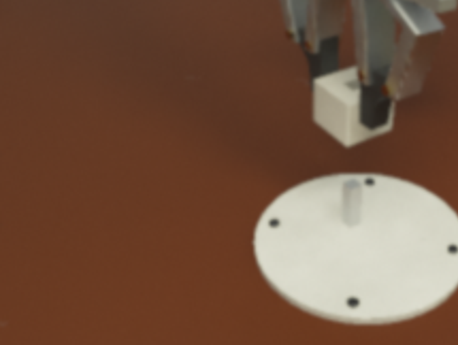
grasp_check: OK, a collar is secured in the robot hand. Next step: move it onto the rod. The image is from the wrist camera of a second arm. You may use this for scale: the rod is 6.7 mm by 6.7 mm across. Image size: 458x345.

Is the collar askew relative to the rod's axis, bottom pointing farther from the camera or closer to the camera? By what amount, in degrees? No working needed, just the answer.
Farther, 2°
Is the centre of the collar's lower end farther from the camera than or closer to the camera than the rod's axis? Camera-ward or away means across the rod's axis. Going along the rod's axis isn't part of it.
Farther
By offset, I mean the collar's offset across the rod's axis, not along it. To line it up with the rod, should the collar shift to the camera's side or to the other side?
the camera's side
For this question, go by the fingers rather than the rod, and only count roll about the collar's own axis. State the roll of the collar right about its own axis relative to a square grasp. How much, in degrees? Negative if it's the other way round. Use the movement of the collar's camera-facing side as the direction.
0
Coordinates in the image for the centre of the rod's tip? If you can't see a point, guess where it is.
[352, 184]
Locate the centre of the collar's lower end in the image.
[352, 124]
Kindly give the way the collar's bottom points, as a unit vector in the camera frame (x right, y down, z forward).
[0.03, 0.69, 0.72]
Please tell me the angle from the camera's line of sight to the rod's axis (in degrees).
54°
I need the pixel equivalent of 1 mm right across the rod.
2.1
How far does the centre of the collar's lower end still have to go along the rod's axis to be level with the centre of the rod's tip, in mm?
27.7 mm
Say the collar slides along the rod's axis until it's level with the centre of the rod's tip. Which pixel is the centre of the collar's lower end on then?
[350, 174]
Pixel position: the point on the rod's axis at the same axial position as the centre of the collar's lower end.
[354, 133]
